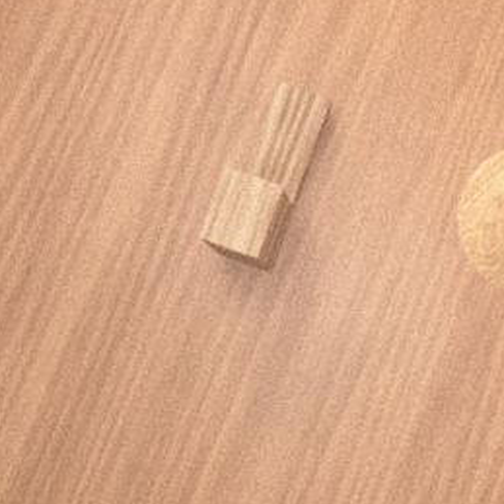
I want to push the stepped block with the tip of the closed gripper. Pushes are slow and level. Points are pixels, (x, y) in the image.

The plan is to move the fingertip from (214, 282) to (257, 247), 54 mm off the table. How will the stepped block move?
It slides, and turns counterclockwise by about 15° (seen from above).
